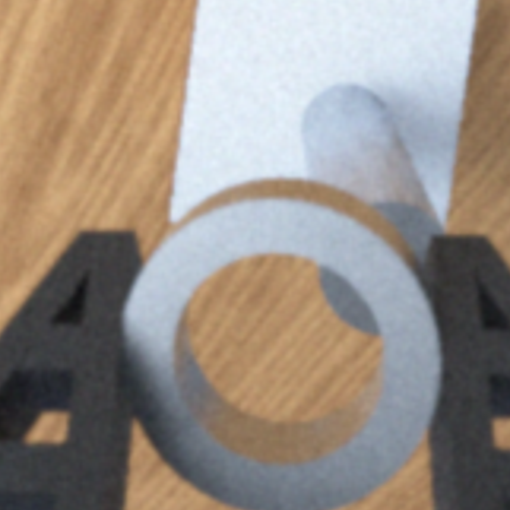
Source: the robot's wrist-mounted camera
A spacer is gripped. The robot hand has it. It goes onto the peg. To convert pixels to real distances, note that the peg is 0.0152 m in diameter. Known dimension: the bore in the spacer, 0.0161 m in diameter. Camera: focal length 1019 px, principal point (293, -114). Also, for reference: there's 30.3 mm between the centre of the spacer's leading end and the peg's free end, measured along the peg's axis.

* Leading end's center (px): (285, 323)
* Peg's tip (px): (386, 268)
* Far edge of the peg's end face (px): (398, 335)
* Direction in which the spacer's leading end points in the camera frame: [0.09, -0.02, 1.00]
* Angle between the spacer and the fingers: 46.5 degrees
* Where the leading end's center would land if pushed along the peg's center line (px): (280, 197)
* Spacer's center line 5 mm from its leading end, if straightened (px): (287, 354)
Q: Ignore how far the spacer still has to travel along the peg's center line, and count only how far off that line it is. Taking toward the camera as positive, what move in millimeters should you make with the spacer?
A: -10.0 mm
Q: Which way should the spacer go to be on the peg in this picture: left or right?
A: right
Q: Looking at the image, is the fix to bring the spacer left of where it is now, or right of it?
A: The fix is to bring it right.
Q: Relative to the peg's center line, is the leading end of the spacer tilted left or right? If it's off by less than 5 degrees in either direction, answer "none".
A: Right
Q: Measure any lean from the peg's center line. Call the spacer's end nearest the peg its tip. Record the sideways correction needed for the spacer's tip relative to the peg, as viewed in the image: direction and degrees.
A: Left, 6.6°
